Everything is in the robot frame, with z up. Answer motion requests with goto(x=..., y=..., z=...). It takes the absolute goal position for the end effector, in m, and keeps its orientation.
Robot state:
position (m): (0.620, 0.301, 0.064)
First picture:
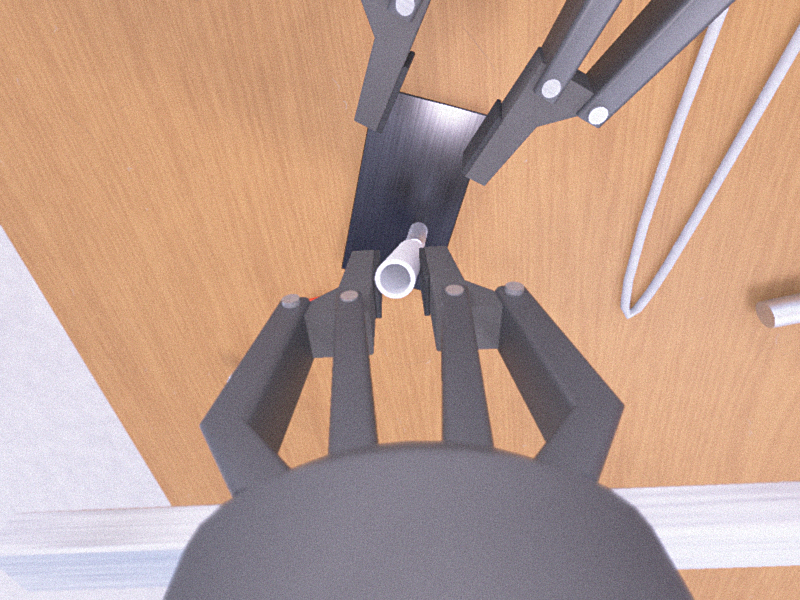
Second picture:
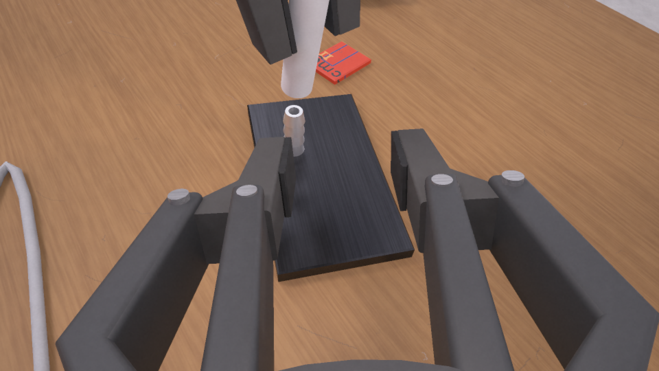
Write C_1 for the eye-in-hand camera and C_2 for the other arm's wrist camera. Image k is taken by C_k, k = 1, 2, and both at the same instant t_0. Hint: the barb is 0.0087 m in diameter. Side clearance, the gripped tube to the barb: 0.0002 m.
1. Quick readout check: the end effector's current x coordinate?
0.620
